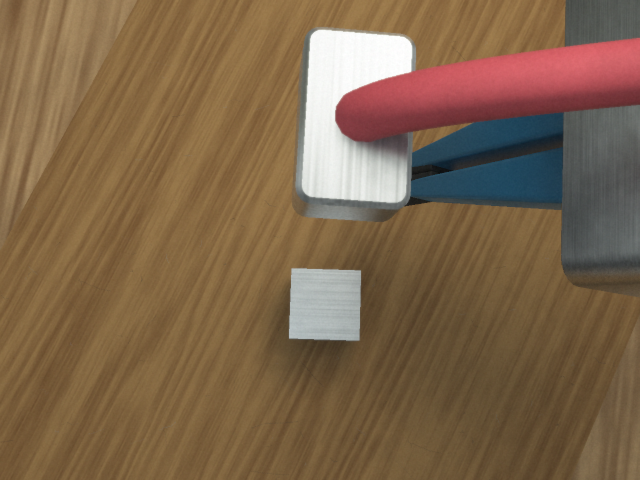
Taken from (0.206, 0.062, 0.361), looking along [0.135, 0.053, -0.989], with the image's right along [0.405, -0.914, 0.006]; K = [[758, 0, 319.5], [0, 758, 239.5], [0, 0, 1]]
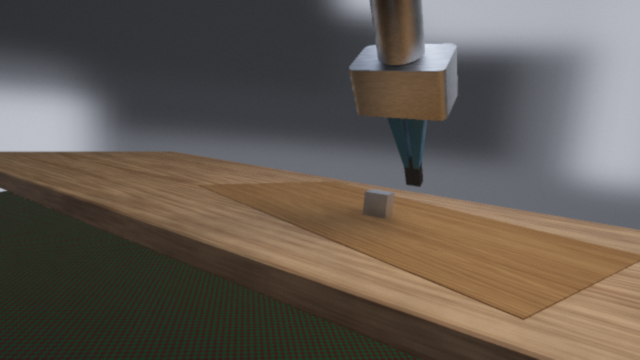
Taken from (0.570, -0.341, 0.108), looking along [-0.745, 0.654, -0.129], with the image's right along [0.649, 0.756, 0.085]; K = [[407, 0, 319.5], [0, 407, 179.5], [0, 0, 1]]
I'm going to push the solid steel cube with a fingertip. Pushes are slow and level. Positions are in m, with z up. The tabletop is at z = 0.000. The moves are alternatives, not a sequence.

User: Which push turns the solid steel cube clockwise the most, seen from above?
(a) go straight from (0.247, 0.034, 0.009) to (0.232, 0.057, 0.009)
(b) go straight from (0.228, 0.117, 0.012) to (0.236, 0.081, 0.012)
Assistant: (b)

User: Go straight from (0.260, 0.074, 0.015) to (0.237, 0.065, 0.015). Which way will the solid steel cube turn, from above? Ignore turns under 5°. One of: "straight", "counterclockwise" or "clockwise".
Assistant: clockwise

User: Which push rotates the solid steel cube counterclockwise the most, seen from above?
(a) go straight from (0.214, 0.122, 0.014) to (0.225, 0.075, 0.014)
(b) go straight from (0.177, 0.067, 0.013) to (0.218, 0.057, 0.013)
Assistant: (b)

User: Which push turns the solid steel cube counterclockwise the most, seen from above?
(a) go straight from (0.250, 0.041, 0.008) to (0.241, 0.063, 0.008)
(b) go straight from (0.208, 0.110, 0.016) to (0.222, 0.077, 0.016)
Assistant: (a)
